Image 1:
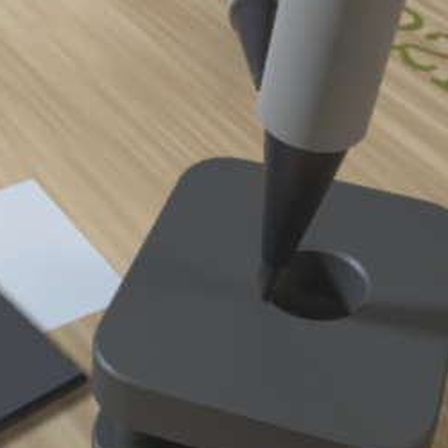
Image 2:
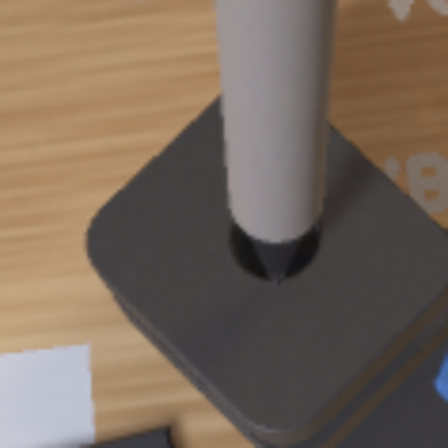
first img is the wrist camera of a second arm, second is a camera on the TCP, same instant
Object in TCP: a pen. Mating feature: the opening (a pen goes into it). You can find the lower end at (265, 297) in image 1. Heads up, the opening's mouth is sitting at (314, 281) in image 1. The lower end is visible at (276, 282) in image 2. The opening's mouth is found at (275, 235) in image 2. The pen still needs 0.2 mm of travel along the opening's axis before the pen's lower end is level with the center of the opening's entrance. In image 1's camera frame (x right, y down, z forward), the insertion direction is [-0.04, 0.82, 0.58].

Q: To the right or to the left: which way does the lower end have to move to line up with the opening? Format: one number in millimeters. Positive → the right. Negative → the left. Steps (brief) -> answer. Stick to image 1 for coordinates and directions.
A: Lower end at (265, 297), opening at (314, 281)
Gap along the axis ≈ 0.2 mm
Pushed straight in, it lands at (265, 299)
Its miss has a component of 46.3 px to the left
Scale that way ≈ 9.15 px/mm
Offset = 46.3 / 9.15 = 5.1 mm
=> 5.1
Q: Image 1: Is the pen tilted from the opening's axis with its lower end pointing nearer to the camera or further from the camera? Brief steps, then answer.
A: If it were straight, the pen would be seen about 48° from end-on
It's seen about 44° from end-on
Its tail end leans 48 - 44 = 4° nearer to the camera, so its lower end points further from the camera
=> further
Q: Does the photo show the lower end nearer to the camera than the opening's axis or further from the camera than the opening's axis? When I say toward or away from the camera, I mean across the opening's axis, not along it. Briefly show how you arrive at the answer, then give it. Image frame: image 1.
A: Image 1: lower end at (265, 297), opening at (314, 281)
Image 2: lower end at (276, 282), opening at (275, 235)
Let g be the gap along the axis, d the offset away from image 1's camera, and s the offset to the right in image 1
s ≈ -5.1 mm
In image 1 it looks -2.6 mm out along the axis: 0.75 g + 0.66 d + 0.02 s = -2.6
In image 2 it looks -1.6 mm across the axis (right is positive): -0.59 d + 0.81 s = -1.6
Solving: g = 0.4 mm, d = -4.3 mm
=> nearer
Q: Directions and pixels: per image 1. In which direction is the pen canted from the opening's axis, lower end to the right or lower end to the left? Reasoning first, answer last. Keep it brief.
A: Lower end at (265, 297)
30 mm back along its center line: (321, 79)
If it were straight, that would be at (294, 62)
The difference has a component of 30.0 px to the right
At about 10.75 px/mm, that's 30.0 / 10.75 = 2.8 mm
Its tail end leans asin(2.8 / 30) = 5° that way, so its lower end points to the left
=> left
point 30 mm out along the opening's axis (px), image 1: (349, 49)
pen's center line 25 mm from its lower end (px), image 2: (276, 200)
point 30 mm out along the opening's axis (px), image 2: (245, 135)
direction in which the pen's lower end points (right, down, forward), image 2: [0.00, 0.19, 0.98]
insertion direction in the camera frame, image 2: [0.11, 0.16, 0.98]
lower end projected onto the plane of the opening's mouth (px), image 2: (276, 282)
